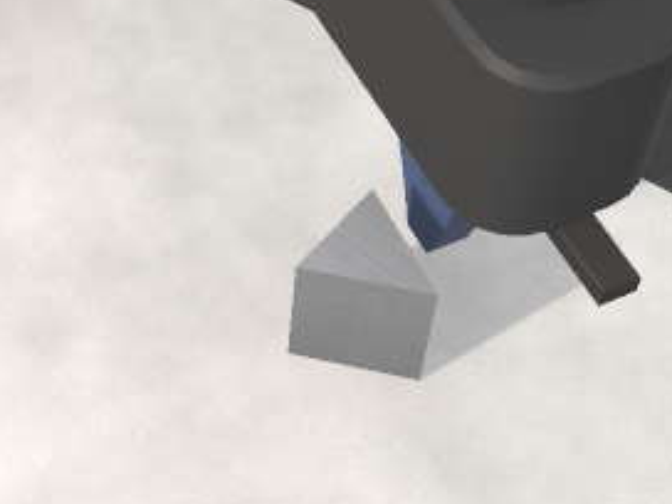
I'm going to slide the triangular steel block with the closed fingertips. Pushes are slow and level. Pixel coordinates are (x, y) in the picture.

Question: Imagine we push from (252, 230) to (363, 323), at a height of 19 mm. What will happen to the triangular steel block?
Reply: It slides, and turns counterclockwise by about 55° (seen from above).
